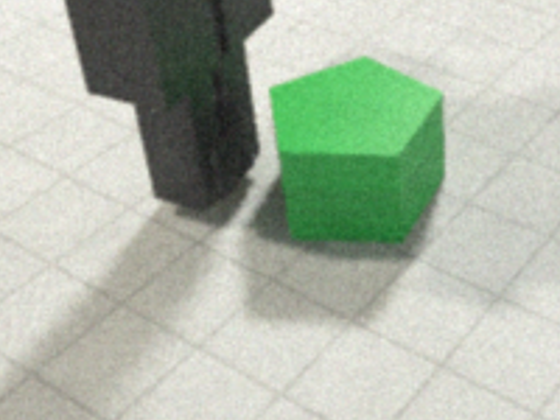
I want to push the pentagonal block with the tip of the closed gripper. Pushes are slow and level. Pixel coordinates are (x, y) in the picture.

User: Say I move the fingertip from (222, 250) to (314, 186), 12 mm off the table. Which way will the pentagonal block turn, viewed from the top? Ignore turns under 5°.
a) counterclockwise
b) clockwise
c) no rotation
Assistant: c
